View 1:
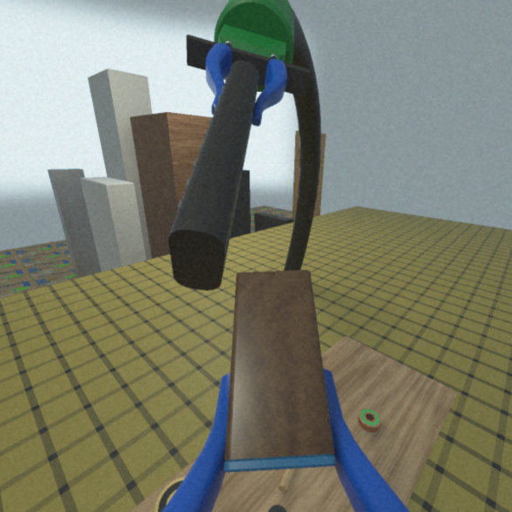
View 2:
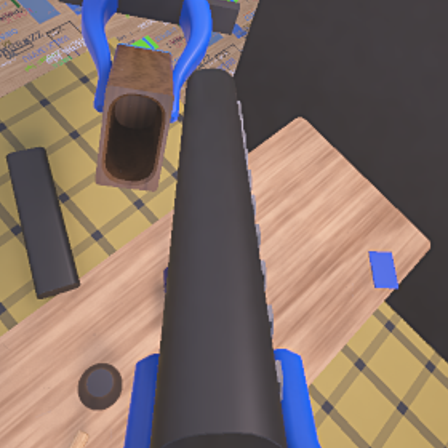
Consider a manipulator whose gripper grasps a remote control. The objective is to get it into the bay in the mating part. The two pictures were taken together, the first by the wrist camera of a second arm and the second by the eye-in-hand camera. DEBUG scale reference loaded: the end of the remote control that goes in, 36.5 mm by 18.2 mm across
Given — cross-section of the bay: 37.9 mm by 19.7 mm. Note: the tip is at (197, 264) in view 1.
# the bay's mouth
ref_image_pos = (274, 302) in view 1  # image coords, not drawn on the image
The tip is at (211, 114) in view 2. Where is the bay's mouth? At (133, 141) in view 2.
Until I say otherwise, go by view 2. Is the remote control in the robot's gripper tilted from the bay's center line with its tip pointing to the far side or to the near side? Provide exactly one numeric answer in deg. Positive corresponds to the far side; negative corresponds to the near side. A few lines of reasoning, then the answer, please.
If it were straight, the remote control would be seen about 25° from end-on
It's seen about 23° from end-on
Its rear end leans 25 - 23 = 2° to the near side, so its tip points to the far side
Answer: +2

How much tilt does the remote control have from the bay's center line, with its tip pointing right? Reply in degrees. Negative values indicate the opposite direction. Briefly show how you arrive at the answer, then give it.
Tip at (211, 114)
50 mm back along its center line: (213, 182)
If it were straight, that would be at (225, 186)
The difference has a component of 12.8 px left
At about 3.41 px/mm, that's 12.8 / 3.41 = 3.8 mm
Its rear end leans asin(3.8 / 50) = 4° that way, so its tip points right
Answer: +4

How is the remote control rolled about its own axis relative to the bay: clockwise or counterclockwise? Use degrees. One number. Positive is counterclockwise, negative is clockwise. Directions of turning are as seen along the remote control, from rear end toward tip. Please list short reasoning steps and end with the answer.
Across its tip, its midline runs from (187, 115) to (235, 114)
Matched to the bay, that would run from (187, 110) to (235, 119)
So it's rolled about 13° counterclockwise
Answer: +13

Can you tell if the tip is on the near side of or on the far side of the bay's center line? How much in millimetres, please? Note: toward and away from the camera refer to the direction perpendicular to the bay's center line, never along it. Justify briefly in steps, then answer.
View 2: tip at (211, 114), bay at (133, 141)
View 1: tip at (197, 264), bay at (274, 302)
Let g be the gap along the axis, d the offset away from view 2's camera, and s the offset to the right in view 2
s ≈ 30.3 mm
In view 2 it looks -13.2 mm out along the axis: 0.46 g + 0.87 d - 0.14 s = -13.2
In view 1 it looks 14.3 mm out along the axis: 0.88 g - 0.47 d + 0.09 s = 14.3
Solving: g = 6.0 mm, d = -13.5 mm
Answer: Near side, 13.5 mm
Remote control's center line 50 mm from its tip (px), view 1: (220, 177)
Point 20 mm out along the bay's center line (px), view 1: (273, 262)
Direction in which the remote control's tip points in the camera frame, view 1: [-0.03, 0.80, -0.60]
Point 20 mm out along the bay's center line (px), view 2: (130, 167)
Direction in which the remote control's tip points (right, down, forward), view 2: [-0.04, -0.47, 0.88]
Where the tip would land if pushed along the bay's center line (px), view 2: (210, 108)
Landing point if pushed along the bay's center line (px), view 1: (195, 278)

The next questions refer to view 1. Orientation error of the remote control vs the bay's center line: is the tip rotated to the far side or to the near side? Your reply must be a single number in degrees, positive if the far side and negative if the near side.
+1

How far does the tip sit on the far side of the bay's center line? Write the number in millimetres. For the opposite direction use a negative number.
-14.9
